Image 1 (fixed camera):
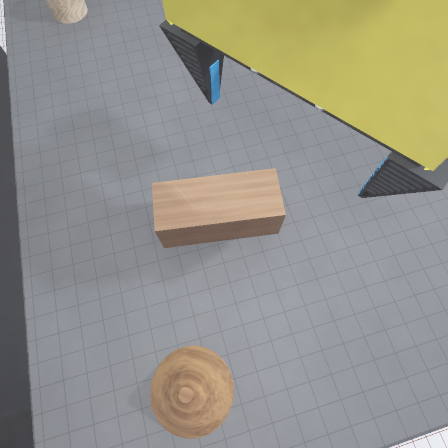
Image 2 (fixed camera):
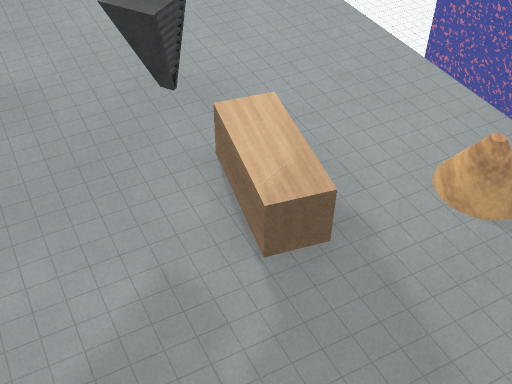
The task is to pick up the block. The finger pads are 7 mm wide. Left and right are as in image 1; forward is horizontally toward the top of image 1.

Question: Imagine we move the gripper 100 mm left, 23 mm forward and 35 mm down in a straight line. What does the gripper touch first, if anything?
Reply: Nothing
